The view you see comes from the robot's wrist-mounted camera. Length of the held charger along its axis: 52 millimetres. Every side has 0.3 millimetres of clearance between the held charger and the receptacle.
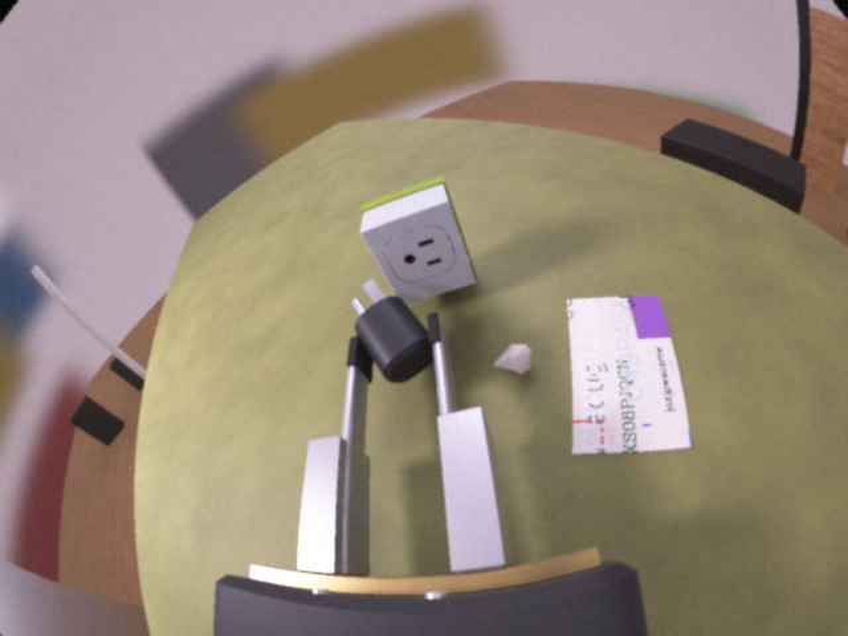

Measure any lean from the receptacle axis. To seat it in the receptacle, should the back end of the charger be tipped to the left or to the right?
left

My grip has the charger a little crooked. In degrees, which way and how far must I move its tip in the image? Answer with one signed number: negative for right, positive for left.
-28.7°

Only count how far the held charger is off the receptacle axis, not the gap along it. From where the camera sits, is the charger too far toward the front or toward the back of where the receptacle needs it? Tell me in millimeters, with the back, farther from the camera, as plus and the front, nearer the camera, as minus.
+21.9 mm

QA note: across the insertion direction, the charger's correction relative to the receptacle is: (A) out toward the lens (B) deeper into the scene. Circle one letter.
A

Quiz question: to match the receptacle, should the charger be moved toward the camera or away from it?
Toward it

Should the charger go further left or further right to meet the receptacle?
right
